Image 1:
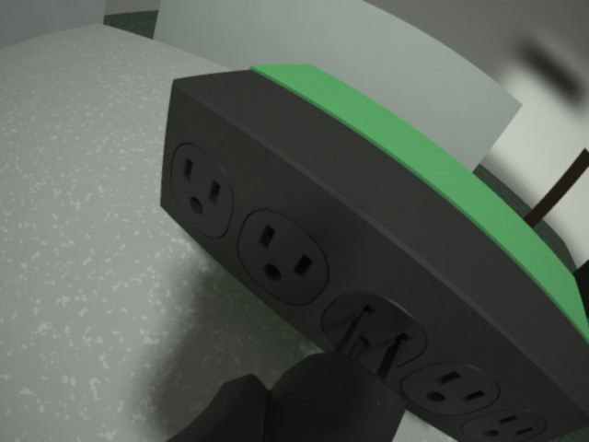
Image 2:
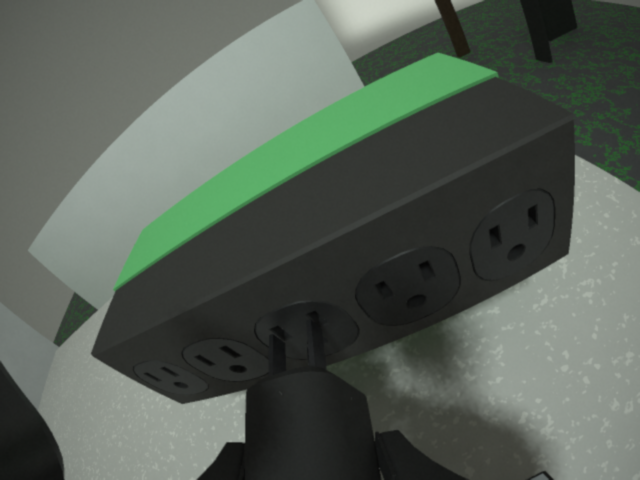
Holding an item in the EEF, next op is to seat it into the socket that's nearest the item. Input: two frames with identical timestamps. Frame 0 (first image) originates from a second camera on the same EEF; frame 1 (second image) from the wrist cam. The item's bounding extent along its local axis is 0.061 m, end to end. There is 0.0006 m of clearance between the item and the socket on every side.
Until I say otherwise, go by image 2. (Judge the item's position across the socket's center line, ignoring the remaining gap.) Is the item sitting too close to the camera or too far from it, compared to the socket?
Too close
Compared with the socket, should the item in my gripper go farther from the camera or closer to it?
It should go farther from the camera.
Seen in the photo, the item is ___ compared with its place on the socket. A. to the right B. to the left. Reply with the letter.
B
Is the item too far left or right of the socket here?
left
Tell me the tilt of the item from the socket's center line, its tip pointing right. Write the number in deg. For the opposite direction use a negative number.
0
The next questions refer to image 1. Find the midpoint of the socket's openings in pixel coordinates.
(370, 335)
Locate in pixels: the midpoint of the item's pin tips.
(368, 337)
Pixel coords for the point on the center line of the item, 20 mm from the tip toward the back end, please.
(336, 396)
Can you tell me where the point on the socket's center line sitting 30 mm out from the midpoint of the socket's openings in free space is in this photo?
(319, 424)
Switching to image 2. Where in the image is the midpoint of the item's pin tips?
(304, 338)
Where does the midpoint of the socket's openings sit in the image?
(307, 334)
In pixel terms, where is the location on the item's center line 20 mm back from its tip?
(309, 400)
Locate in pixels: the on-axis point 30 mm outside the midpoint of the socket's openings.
(316, 428)
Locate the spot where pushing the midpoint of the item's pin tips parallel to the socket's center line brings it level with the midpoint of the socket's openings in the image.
(304, 332)
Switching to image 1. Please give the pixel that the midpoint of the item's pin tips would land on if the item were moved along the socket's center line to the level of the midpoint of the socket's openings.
(371, 332)
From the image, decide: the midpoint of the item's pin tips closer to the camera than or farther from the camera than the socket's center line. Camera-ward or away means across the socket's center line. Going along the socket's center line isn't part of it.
closer
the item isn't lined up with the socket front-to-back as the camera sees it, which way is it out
forward, toward the camera
